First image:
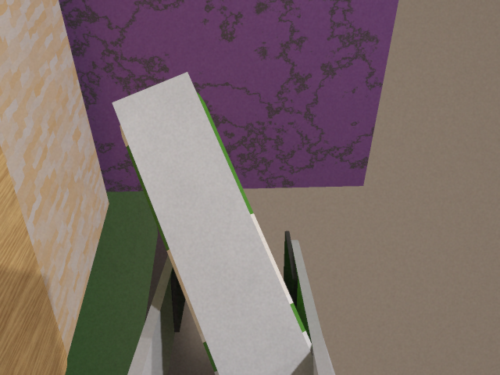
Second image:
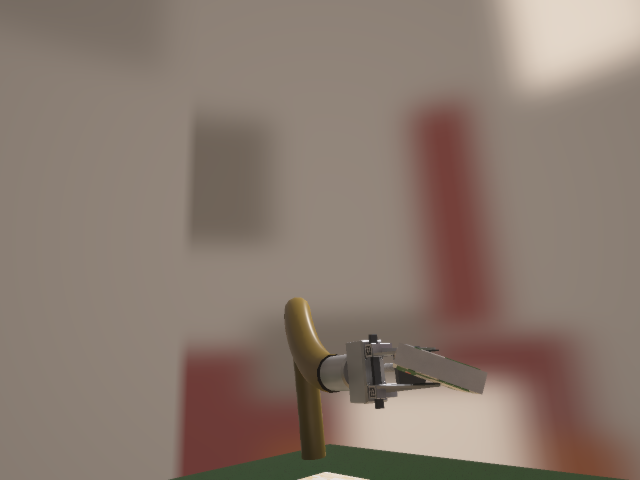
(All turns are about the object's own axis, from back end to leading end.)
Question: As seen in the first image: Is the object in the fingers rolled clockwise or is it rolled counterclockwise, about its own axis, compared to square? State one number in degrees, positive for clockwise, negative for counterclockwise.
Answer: -23.2
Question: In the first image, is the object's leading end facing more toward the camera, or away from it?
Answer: away
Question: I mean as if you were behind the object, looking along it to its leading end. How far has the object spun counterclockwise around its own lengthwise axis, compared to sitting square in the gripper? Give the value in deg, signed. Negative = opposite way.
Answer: +23.2
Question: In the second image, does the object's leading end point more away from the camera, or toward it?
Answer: toward
